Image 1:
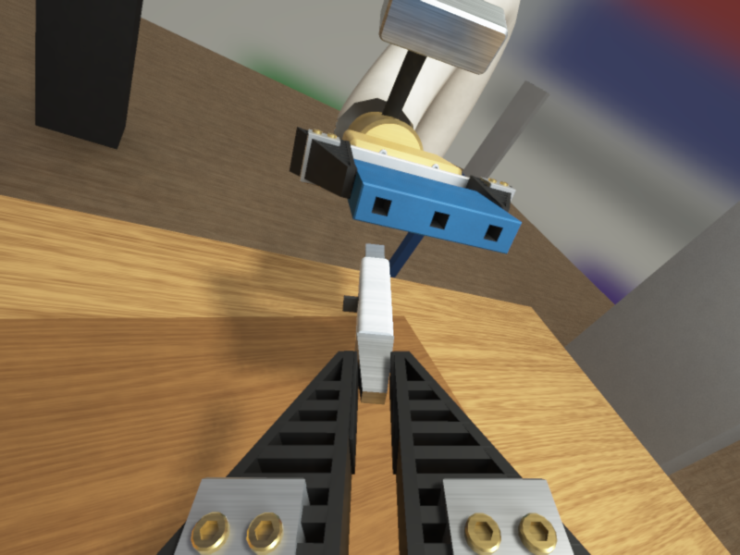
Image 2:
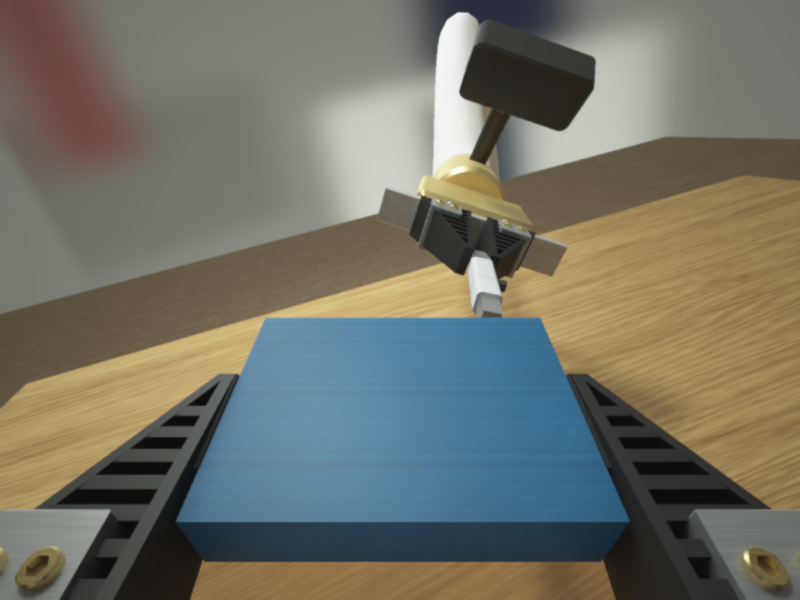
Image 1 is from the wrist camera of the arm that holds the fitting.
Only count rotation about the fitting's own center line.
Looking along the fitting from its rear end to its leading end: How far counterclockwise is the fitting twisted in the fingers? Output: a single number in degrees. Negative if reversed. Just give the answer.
-7
